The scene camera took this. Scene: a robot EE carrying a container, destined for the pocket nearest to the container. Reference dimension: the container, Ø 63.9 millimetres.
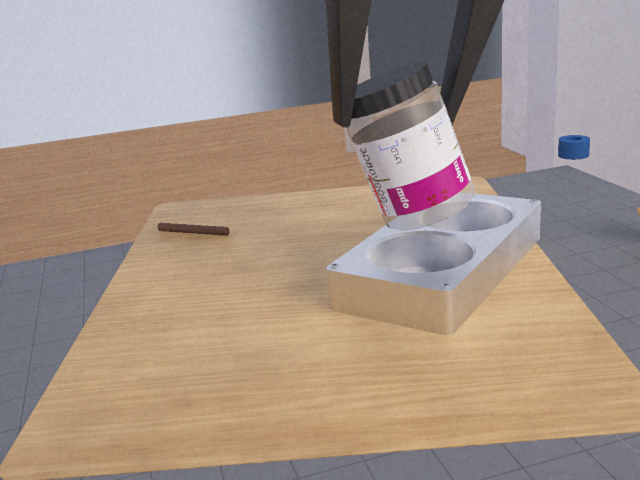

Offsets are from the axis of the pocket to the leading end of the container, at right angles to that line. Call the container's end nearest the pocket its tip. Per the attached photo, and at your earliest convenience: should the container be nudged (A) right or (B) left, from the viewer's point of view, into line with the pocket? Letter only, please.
B

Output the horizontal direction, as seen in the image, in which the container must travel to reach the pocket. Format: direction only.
left

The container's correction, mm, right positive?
-7.4 mm

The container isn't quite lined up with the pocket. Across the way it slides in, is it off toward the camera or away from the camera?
away

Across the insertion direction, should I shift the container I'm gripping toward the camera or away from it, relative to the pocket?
I should shift it toward the camera.

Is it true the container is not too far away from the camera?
No

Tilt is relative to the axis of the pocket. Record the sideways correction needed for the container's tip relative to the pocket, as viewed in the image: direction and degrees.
Left, 18°

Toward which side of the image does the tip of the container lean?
Right
